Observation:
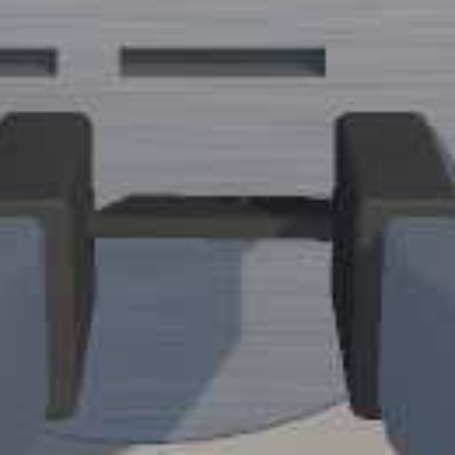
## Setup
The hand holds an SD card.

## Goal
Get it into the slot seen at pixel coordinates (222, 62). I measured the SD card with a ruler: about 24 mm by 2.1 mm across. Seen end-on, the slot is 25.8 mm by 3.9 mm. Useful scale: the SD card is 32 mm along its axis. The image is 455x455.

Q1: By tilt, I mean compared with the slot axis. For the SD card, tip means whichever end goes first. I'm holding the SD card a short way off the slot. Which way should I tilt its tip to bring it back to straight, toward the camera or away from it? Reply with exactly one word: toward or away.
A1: toward
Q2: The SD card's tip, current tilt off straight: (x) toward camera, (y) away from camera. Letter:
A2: y
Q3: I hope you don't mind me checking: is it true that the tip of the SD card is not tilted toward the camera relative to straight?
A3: Yes
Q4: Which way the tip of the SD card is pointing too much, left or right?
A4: It points too much to the right.
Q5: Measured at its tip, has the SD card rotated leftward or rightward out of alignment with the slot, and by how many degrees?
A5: Rightward, 4°
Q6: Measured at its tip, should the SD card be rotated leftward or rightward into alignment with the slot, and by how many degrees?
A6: Leftward, 4°
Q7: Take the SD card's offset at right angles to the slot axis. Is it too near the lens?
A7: No
